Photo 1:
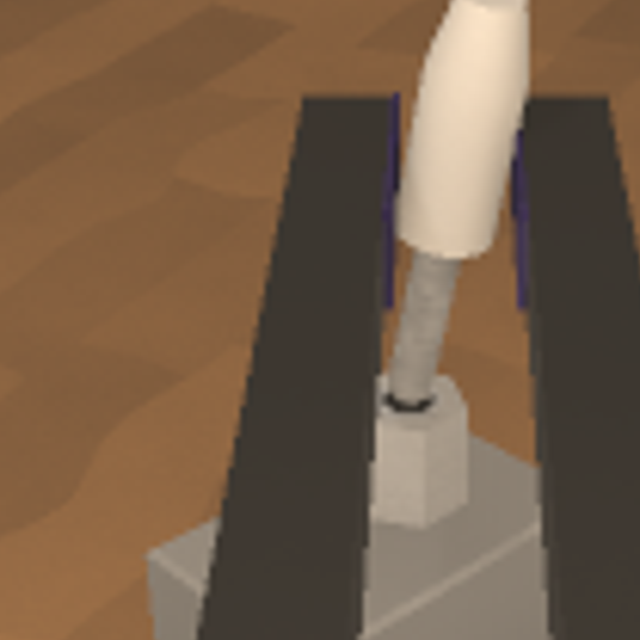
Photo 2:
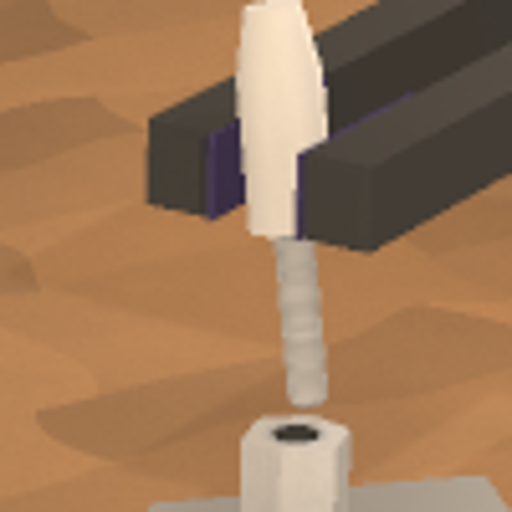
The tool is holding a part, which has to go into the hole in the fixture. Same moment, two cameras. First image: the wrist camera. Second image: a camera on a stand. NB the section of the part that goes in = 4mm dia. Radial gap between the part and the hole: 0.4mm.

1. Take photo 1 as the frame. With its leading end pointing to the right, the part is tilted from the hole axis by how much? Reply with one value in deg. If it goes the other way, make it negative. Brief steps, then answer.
Leading end at (407, 393)
30 mm back along its center line: (469, 108)
If it were straight, that would be at (404, 91)
The difference has a component of 64.4 px to the right
At about 12.12 px/mm, that's 64.4 / 12.12 = 5.3 mm
Its back end leans asin(5.3 / 30) = 10° that way, so its leading end points to the left
Final answer: -10
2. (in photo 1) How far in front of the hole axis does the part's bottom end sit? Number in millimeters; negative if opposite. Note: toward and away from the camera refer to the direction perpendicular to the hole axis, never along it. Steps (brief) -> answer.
Photo 1: leading end at (407, 393), hole at (408, 399)
Photo 2: leading end at (309, 405), hole at (296, 434)
Let g be the gap along the axis, d the offset away from photo 1's camera, and s the offset to the right in photo 1
s ≈ 0.0 mm
In photo 1 it looks 0.6 mm out along the axis: 0.84 g + 0.55 d = 0.6
In photo 2 it looks 2.9 mm out along the axis: 0.93 g - 0.32 d + 0.18 s = 2.9
Solving: g = 2.3 mm, d = -2.4 mm
Final answer: 2.4
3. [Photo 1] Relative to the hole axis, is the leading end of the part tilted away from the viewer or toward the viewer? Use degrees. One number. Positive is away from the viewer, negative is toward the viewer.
4
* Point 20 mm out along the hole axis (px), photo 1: (405, 209)
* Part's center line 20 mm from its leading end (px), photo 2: (291, 207)
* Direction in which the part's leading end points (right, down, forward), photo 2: [0.09, 1.00, 0.04]
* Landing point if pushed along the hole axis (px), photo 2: (308, 426)
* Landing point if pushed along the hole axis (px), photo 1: (407, 413)
